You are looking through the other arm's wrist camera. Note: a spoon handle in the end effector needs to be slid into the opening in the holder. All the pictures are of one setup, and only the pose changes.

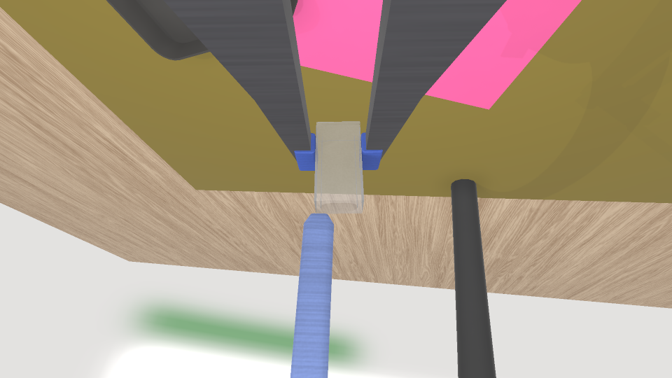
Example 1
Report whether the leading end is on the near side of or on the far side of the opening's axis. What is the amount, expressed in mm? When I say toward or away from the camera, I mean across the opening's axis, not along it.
Far side, 3.7 mm
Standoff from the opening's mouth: 1.7 mm

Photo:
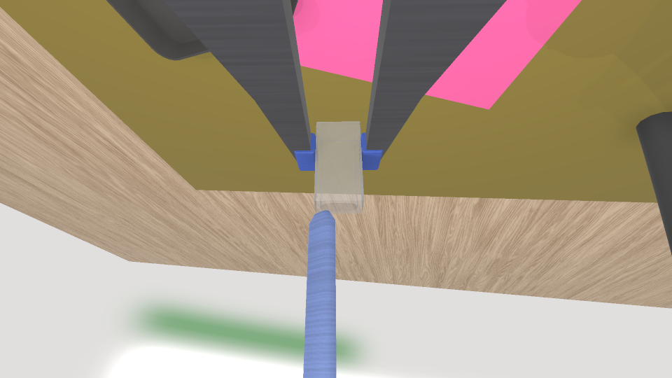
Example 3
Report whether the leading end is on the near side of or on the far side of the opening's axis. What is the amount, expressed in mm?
Far side, 0.4 mm
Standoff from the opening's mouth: 2.4 mm

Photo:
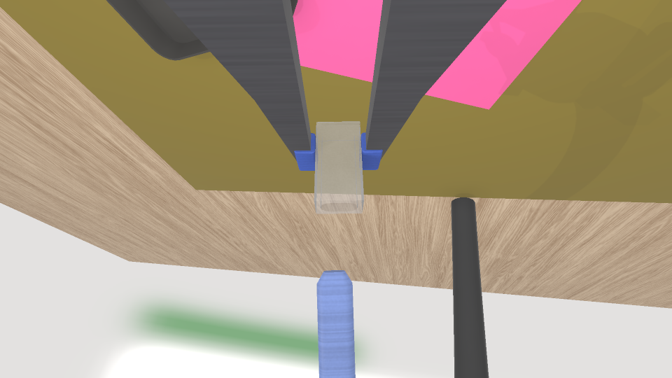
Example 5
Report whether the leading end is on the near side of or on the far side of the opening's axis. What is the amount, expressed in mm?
Near side, 7.7 mm
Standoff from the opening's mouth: 26.9 mm

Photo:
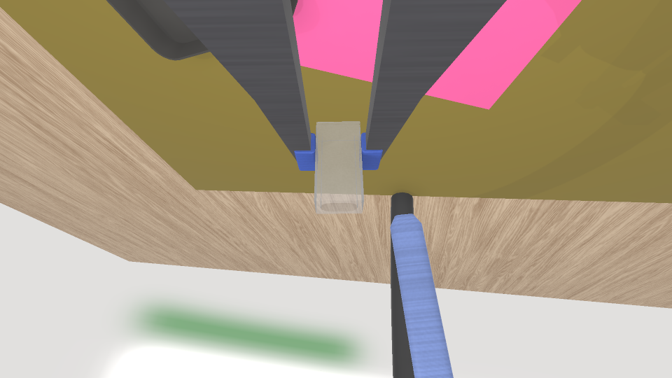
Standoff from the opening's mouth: 4.6 mm

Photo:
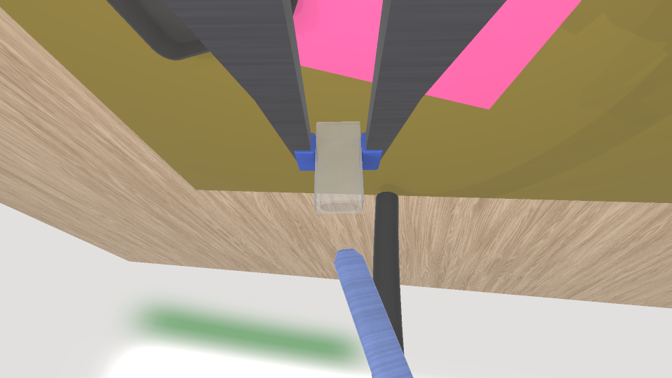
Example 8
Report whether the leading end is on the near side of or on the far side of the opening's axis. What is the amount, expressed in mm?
Far side, 1.1 mm
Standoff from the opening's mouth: 17.4 mm
